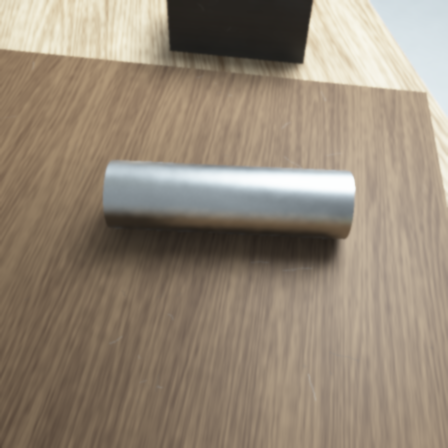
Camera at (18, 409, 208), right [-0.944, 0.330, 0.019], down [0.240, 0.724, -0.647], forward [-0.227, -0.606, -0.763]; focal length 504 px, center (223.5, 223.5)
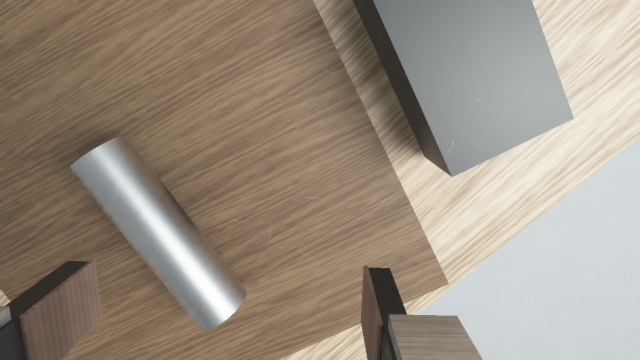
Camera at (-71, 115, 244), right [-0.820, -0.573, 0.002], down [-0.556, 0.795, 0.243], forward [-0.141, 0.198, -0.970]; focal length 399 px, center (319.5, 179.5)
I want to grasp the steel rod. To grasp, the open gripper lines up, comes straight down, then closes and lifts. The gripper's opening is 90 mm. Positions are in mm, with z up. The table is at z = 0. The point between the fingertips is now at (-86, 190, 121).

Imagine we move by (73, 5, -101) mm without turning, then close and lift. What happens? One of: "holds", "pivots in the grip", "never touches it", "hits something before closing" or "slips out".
slips out

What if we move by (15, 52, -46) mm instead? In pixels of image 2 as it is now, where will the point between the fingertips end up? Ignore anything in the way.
(167, 305)

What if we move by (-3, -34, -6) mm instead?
(294, 213)
